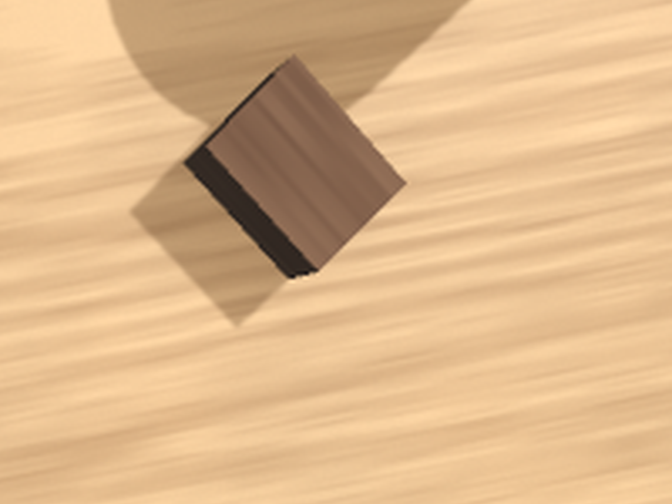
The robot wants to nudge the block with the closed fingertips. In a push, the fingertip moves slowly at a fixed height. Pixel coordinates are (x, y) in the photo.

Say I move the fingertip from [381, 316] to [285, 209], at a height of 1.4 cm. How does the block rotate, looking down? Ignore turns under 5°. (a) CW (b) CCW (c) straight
a
